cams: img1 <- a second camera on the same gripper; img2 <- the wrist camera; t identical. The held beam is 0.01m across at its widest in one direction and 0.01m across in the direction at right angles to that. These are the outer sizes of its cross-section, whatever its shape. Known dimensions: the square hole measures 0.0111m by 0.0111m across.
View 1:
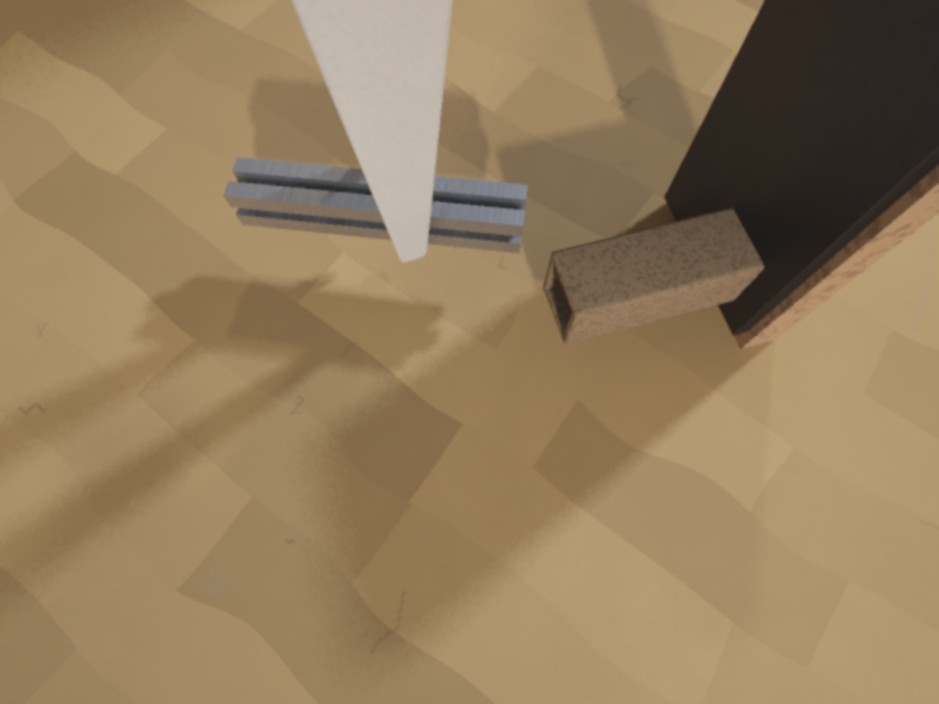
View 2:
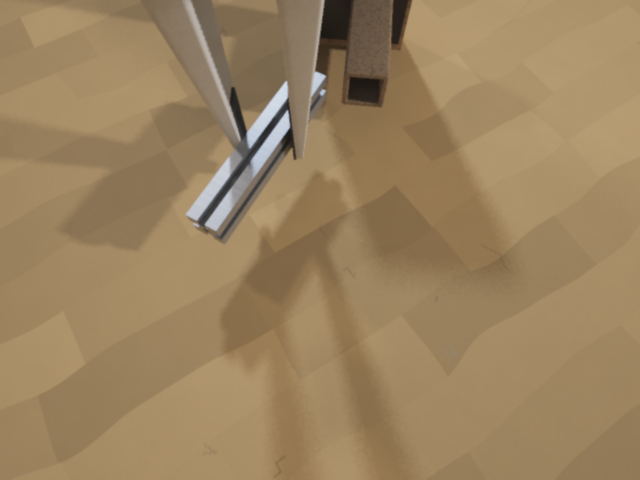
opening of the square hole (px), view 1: (557, 299)
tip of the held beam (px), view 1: (523, 220)
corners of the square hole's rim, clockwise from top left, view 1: (552, 263), (571, 311), (562, 334), (545, 289)
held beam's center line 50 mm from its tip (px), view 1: (289, 196)
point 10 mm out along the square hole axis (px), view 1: (511, 311)
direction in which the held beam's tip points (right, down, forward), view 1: [0.99, 0.11, -0.06]
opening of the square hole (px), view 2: (364, 91)
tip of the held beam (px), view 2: (312, 82)
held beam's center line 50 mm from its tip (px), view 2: (228, 199)
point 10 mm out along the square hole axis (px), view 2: (362, 114)
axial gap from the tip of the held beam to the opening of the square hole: 2.2 mm
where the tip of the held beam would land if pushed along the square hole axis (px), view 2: (313, 77)
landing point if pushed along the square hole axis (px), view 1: (533, 217)

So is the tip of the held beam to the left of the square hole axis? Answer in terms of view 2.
yes

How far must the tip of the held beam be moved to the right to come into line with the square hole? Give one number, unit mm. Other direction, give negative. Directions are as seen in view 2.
+17.7

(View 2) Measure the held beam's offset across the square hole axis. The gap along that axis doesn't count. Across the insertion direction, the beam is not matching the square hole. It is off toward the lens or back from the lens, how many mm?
Toward the lens, 3.8 mm.

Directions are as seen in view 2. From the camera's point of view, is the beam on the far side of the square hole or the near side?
The near side

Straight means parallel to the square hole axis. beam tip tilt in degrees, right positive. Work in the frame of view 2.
23

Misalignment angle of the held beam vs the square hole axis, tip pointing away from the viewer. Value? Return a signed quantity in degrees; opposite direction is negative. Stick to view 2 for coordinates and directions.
-1

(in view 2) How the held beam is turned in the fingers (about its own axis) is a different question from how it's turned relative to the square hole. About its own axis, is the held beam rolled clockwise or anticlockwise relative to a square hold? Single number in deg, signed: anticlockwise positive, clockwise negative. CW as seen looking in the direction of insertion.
0
